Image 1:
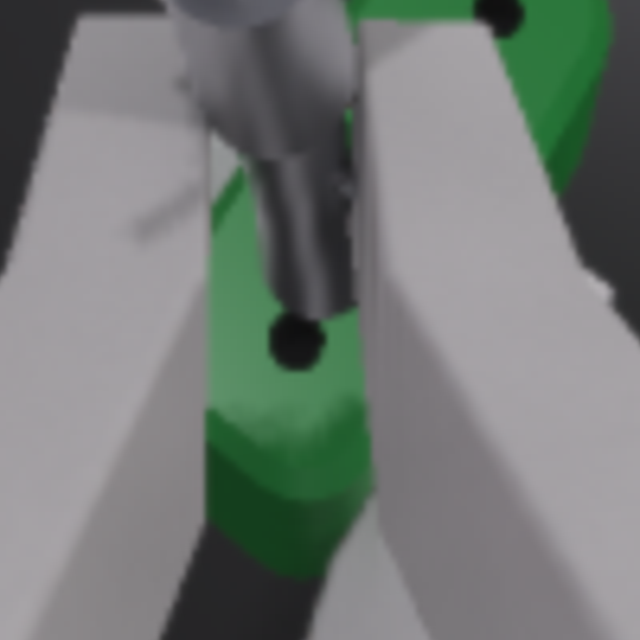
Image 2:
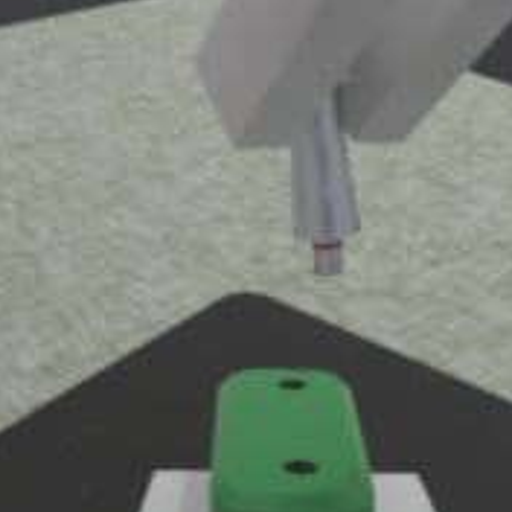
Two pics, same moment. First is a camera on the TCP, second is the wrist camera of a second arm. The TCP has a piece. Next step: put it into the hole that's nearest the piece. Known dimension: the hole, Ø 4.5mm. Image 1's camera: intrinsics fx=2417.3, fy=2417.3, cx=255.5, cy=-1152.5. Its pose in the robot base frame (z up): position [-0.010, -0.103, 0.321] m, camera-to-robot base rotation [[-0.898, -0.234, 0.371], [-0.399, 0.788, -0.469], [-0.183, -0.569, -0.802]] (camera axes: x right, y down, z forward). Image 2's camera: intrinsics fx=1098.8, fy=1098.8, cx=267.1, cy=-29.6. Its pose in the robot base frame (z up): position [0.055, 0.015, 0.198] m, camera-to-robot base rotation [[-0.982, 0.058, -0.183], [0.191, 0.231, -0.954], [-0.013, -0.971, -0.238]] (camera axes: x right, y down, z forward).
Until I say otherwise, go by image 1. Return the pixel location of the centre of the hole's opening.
(296, 339)
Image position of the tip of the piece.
(328, 275)
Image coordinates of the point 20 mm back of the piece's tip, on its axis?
(298, 161)
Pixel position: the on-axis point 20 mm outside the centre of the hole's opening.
(298, 251)
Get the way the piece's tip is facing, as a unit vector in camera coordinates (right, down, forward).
[0.12, 0.75, 0.65]
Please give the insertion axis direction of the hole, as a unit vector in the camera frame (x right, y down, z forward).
[0.00, 0.73, 0.68]
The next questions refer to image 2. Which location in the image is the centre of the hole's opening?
(300, 467)
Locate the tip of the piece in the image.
(330, 271)
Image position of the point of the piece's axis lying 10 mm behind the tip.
(322, 192)
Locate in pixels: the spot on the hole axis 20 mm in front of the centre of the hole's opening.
(302, 305)
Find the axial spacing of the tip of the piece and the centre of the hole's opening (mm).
25
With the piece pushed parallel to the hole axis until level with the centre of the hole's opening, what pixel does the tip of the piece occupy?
(327, 471)
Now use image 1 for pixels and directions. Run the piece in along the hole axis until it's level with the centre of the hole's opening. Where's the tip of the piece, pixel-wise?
(322, 382)
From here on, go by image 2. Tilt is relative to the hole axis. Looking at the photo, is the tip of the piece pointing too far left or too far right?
It's pointing too far right.
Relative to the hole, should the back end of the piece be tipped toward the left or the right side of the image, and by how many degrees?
Toward the right side, 6 degrees
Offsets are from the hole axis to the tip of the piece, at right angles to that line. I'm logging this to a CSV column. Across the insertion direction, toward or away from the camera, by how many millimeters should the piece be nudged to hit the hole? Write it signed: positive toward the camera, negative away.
-1
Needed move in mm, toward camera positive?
-1 mm
